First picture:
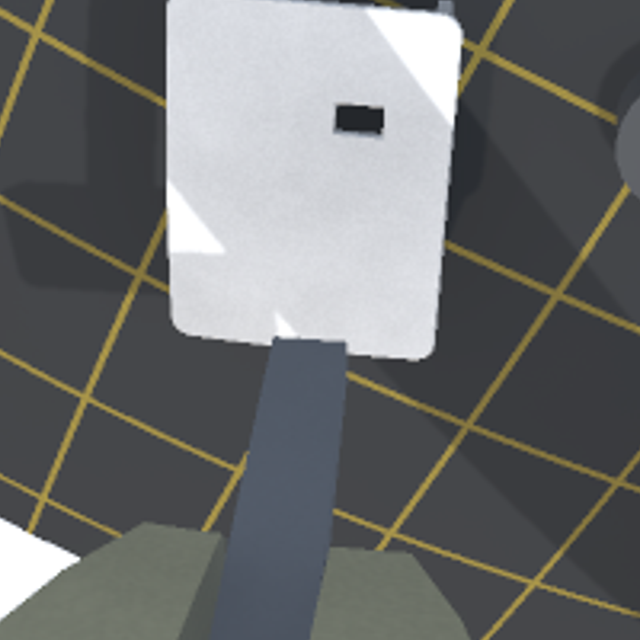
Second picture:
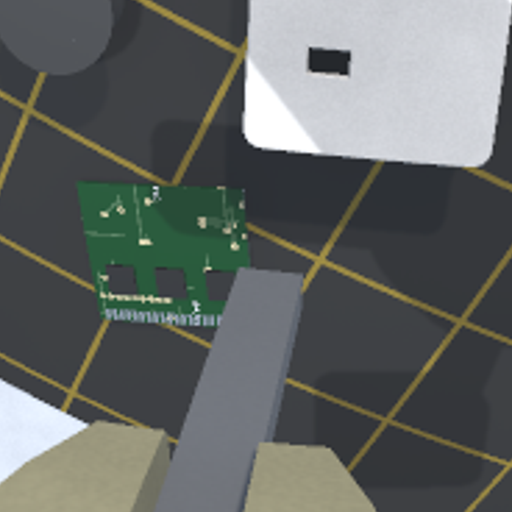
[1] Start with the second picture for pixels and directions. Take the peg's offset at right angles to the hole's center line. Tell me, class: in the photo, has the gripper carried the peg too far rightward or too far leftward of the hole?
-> It has carried it too far leftward.

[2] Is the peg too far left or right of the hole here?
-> left

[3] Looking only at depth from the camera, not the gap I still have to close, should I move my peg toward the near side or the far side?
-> Toward the near side.

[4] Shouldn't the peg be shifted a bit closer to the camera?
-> Yes

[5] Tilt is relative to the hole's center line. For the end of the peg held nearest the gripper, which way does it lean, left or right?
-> left

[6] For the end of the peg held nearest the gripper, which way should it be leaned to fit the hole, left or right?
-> right

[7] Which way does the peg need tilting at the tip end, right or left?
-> Left
